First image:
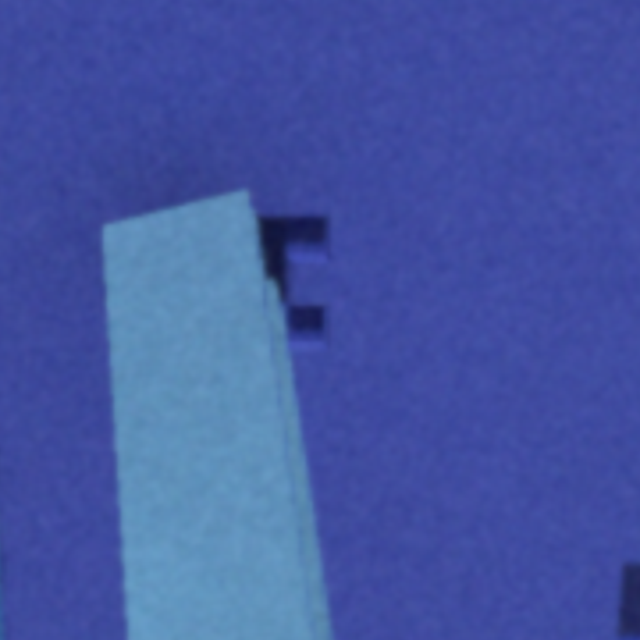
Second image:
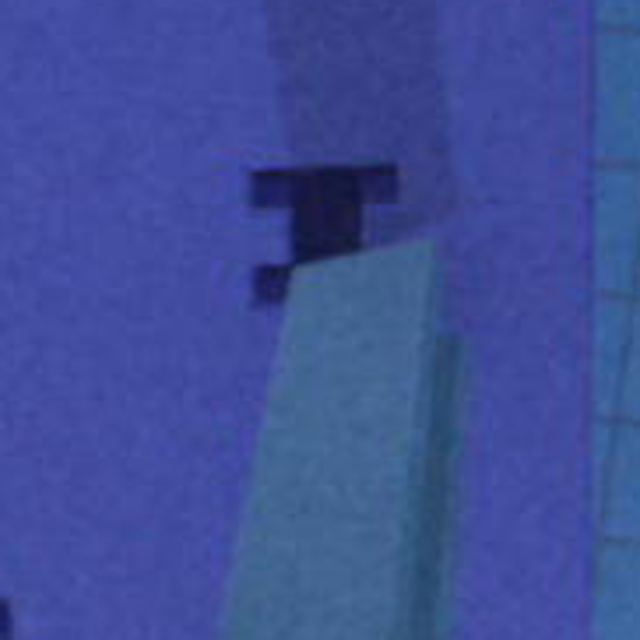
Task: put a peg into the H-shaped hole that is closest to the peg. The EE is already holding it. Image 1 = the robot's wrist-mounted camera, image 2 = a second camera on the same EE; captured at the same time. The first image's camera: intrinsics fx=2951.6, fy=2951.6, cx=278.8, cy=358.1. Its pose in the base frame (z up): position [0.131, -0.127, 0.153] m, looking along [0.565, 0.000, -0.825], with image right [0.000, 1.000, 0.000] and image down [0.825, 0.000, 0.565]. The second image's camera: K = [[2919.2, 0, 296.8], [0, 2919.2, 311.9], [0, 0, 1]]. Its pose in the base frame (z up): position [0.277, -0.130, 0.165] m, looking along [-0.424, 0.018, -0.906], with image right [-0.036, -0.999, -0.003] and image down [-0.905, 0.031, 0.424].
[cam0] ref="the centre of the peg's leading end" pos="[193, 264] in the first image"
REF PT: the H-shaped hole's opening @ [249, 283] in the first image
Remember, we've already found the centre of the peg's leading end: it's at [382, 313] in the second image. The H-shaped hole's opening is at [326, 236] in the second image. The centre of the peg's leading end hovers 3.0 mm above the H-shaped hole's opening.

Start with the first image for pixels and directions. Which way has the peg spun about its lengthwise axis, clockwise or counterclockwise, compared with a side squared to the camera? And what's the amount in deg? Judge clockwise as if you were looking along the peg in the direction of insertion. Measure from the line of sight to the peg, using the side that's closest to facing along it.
Counterclockwise, 9.5°
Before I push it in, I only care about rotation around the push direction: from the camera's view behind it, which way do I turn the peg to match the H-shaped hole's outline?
Clockwise
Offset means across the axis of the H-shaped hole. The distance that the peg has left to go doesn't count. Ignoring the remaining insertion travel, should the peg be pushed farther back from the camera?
Yes.
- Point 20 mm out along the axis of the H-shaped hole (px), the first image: [245, 516]
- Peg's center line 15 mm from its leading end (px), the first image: [212, 436]
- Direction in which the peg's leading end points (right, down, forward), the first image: [-0.08, -0.56, 0.82]
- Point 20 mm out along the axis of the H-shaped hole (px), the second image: [329, 407]
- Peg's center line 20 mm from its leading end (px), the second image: [357, 496]
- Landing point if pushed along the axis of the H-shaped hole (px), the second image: [381, 288]
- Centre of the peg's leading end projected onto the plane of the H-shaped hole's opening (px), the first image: [194, 232]
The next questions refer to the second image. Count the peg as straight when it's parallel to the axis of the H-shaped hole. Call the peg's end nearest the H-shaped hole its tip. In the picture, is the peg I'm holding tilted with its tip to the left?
No
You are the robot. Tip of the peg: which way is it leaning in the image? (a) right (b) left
a
